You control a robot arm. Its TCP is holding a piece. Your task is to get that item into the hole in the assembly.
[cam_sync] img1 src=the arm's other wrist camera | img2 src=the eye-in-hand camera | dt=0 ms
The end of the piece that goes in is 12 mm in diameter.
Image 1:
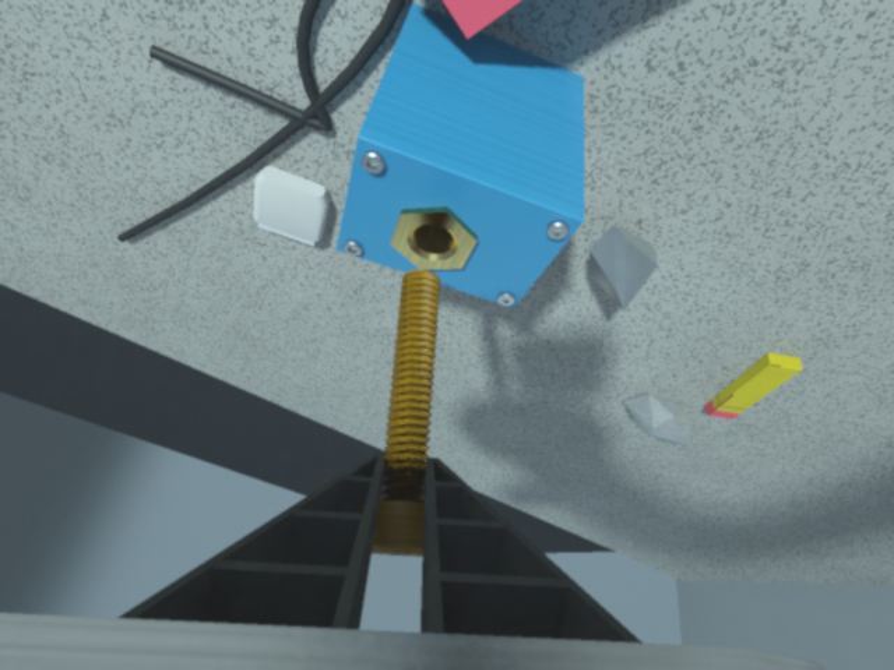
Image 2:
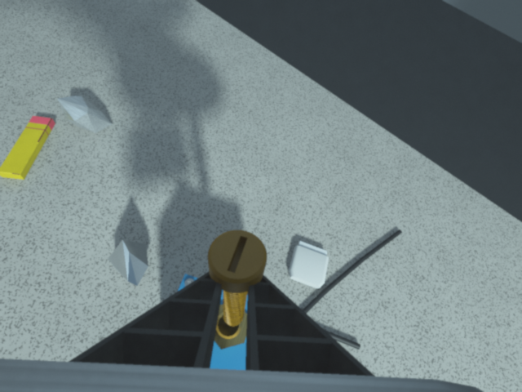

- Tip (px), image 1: (421, 279)
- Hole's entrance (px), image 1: (432, 243)
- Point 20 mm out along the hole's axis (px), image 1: (421, 292)
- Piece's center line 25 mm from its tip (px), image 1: (414, 354)
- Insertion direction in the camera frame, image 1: [0.15, -0.83, 0.54]
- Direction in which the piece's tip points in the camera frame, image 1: [0.05, -0.90, 0.44]
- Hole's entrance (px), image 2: (228, 324)
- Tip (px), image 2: (233, 315)
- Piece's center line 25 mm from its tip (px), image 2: (234, 301)
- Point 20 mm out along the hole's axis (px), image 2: (232, 318)
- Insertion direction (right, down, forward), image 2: [-0.20, 0.53, 0.83]
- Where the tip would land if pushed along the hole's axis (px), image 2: (231, 319)
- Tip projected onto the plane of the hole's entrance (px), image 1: (428, 248)

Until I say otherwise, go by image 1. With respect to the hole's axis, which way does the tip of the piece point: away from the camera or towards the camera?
Towards

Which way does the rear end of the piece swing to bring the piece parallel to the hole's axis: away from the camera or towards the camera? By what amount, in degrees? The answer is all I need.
6.1 deg towards

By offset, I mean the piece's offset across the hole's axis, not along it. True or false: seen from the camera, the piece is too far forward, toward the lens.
False

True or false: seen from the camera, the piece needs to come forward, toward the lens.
True

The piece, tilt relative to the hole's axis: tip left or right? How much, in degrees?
7.1 deg left

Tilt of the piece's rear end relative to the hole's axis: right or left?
Right

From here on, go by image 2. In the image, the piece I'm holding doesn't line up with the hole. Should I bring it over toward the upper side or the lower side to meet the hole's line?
lower

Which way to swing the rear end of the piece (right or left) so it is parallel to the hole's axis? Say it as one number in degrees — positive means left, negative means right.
-6.2

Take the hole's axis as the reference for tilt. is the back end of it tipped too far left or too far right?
left
